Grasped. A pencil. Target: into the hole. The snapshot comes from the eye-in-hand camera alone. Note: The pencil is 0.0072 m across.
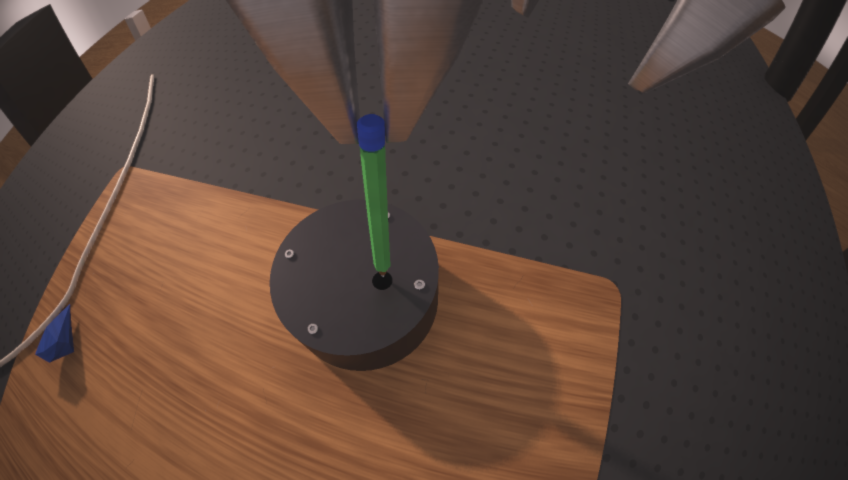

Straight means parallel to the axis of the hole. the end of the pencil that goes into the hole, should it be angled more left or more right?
right
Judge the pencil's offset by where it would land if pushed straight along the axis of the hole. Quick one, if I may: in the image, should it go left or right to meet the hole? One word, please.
left
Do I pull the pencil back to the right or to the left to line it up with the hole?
left
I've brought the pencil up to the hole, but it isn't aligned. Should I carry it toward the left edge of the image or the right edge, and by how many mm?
The left edge, 0.9 mm
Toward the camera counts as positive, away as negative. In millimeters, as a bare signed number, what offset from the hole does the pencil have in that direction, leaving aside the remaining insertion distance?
-1.3
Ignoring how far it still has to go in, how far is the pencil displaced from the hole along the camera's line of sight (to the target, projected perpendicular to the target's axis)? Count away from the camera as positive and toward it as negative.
+1.3 mm
